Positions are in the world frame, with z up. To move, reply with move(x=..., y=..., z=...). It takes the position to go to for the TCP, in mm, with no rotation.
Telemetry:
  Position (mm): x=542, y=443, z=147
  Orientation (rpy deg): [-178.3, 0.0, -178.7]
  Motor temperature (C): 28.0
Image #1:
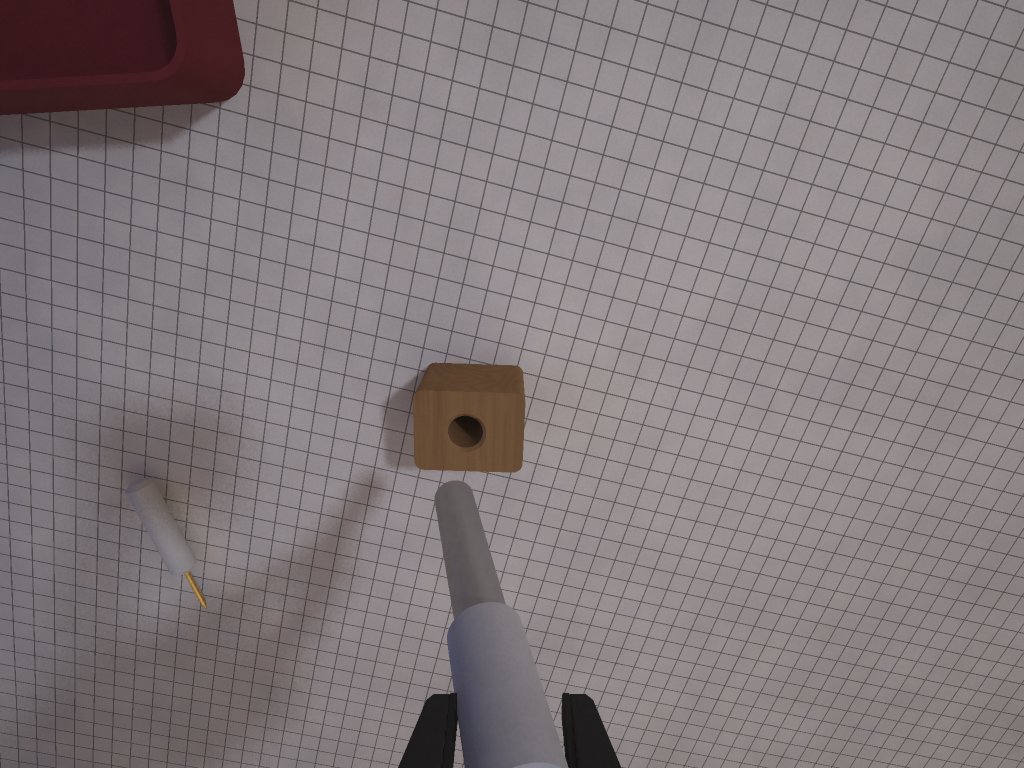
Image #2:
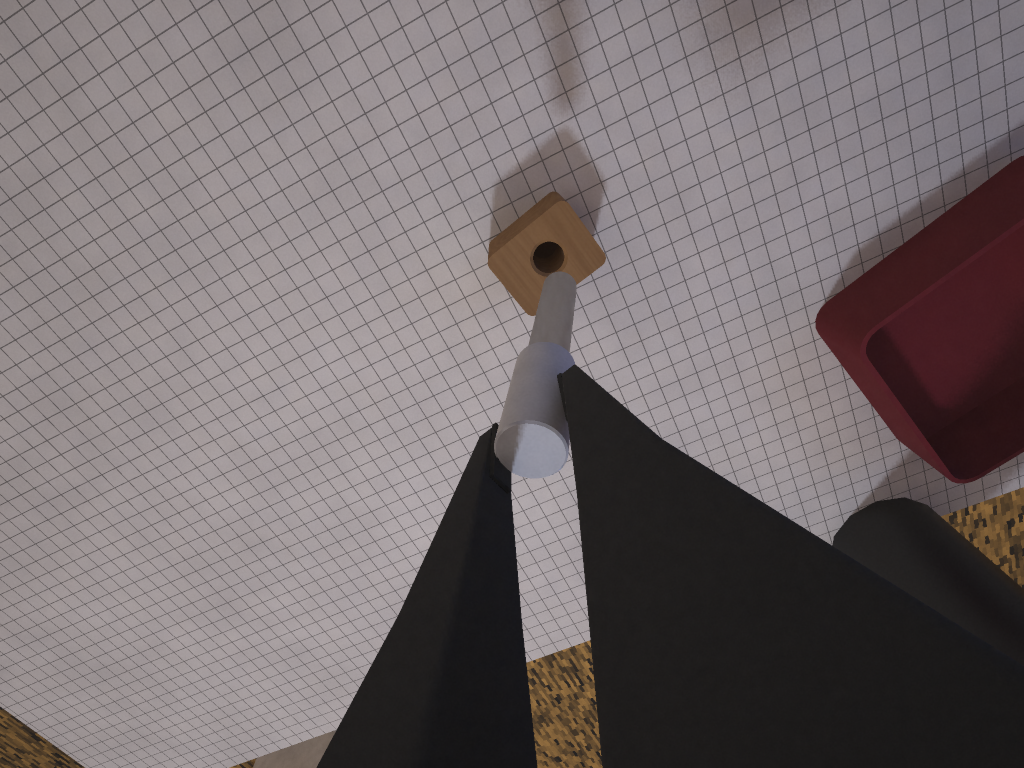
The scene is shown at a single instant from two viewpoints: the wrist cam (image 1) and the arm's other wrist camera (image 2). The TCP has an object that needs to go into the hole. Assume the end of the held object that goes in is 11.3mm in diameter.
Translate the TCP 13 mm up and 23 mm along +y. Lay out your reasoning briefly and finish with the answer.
Now at x=542, y=443, z=147
Move by x=0, y=23, z=13
x: 542 + 0 = 542
y: 443 + 23 = 466
z: 147 + 13 = 160
Answer: move(x=542, y=466, z=160)
